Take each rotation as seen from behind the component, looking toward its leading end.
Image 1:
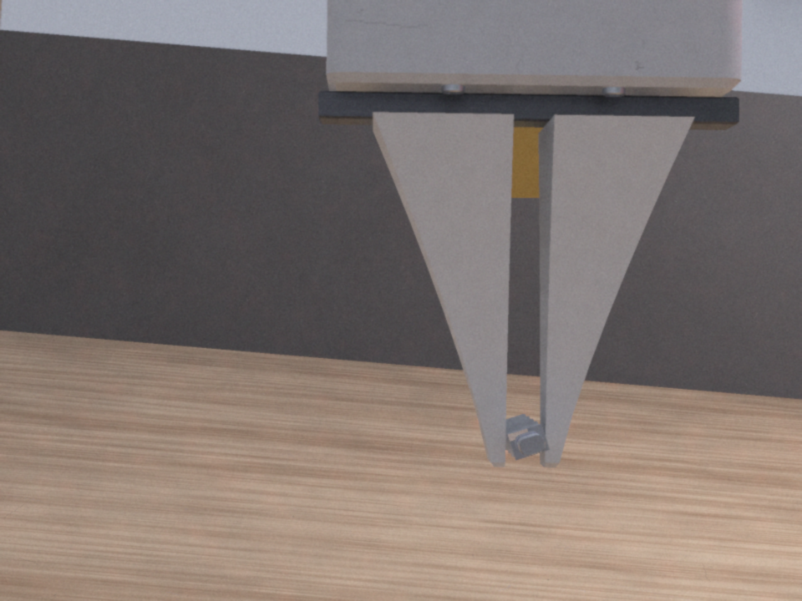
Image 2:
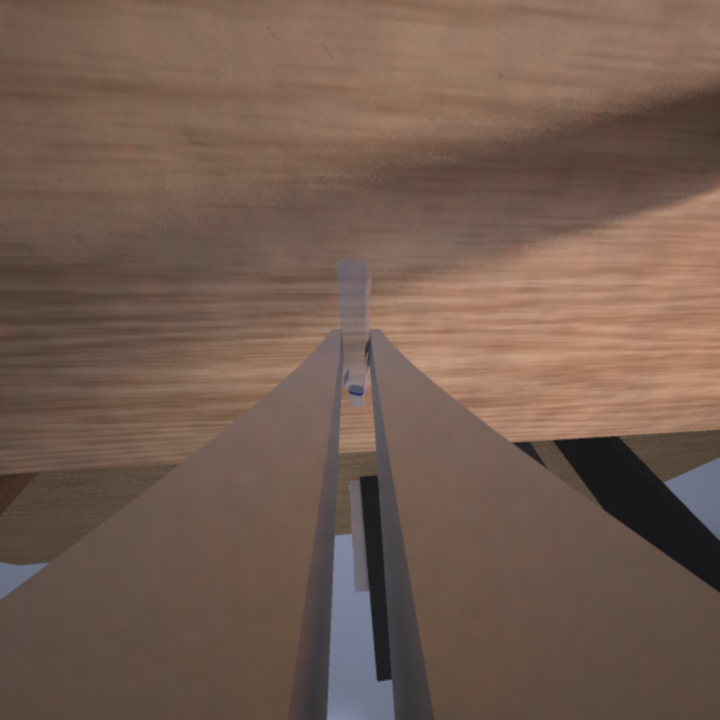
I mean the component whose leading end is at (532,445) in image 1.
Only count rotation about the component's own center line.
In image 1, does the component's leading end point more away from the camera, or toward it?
Toward
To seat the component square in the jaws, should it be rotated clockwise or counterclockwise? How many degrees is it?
18° counterclockwise
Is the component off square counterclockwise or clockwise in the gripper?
Clockwise
